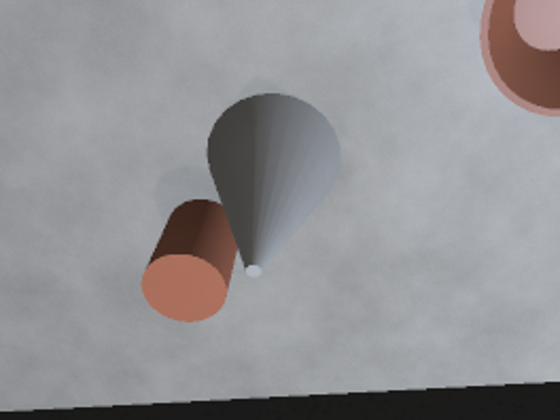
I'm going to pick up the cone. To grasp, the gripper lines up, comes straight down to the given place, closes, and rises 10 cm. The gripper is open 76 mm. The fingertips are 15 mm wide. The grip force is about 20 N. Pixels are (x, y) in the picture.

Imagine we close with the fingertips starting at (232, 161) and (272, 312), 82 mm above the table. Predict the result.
It's held firmly, and lifts cleanly.
